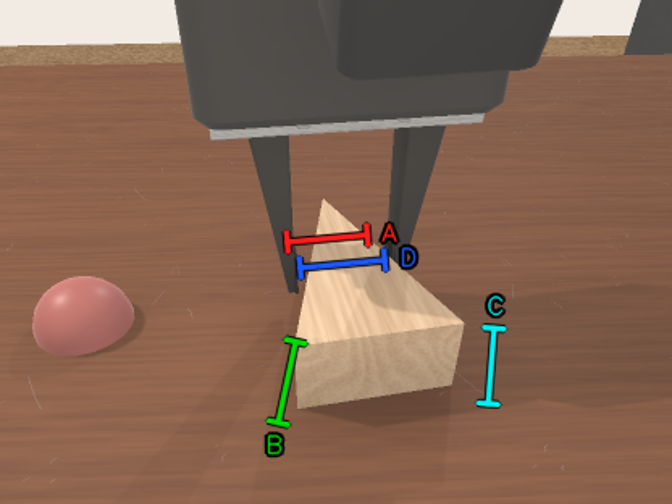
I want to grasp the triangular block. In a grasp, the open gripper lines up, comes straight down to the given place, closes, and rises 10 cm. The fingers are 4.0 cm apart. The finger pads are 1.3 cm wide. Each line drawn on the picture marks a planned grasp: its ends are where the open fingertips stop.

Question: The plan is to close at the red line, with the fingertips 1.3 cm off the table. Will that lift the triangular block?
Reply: Yes
